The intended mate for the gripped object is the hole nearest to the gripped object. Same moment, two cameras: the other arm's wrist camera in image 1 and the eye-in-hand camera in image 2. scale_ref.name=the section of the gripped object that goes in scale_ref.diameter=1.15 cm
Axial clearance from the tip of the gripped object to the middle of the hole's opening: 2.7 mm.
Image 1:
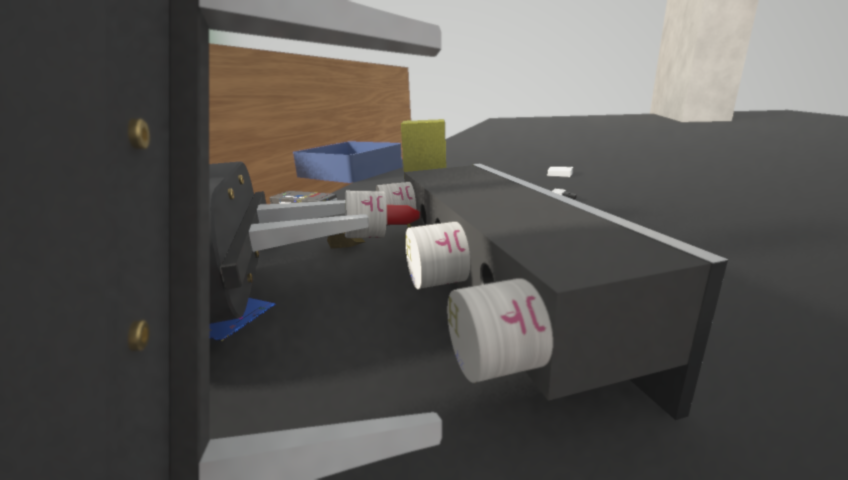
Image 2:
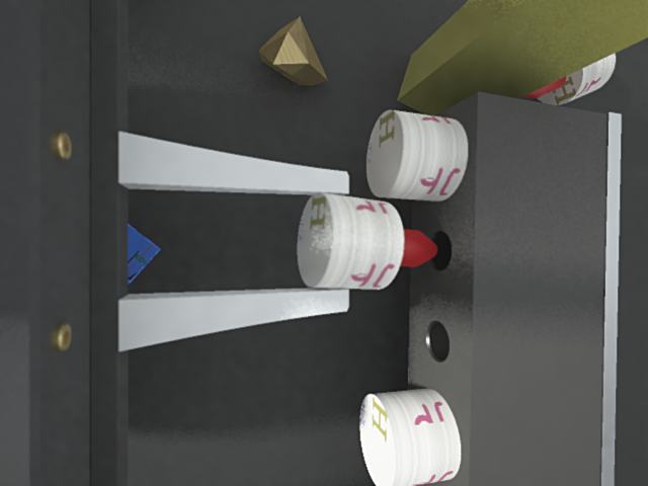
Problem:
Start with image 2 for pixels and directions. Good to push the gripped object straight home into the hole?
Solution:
No. Swing the gripped object's tail end 3 degrees toward the bottom of the picture and 7 degrees to the far side, pivoting on its leading end. Then guide it straight in.
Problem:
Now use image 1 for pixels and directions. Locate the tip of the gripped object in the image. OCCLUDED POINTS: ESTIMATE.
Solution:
(418, 215)
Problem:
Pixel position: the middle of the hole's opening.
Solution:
(423, 214)
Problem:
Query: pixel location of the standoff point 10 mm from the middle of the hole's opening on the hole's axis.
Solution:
(406, 216)
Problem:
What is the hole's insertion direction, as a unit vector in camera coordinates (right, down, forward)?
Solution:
[0.96, -0.13, 0.23]
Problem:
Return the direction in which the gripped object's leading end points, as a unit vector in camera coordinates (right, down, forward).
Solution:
[0.98, 0.00, 0.22]
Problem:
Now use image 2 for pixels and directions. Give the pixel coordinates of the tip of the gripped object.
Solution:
(432, 250)
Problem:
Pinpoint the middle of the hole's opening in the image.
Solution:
(439, 250)
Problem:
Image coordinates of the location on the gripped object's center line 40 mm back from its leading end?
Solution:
(317, 240)
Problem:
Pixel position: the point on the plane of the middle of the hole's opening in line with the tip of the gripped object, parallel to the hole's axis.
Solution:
(439, 250)
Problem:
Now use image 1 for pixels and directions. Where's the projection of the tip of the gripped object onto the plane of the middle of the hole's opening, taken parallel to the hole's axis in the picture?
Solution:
(423, 214)
